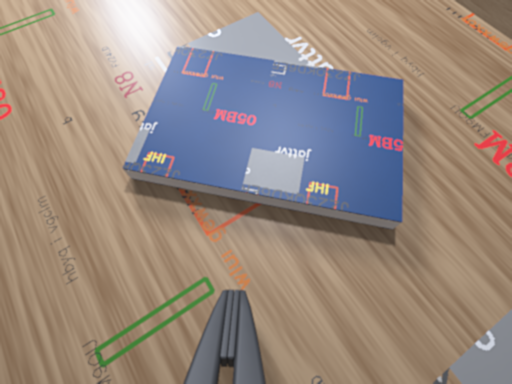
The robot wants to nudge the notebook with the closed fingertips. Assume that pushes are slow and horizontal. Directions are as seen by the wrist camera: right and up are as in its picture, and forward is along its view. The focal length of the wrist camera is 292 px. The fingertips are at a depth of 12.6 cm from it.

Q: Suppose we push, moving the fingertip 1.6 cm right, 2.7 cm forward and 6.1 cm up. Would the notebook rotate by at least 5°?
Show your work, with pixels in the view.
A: The push goes from [234, 293] to [269, 158].
In the view, it goes mostly up.
The center of mass is at [272, 127].
The push's line passes through the center of mass.
Pushing up, through the center of mass, slides it with almost no turn.
Answer: No.
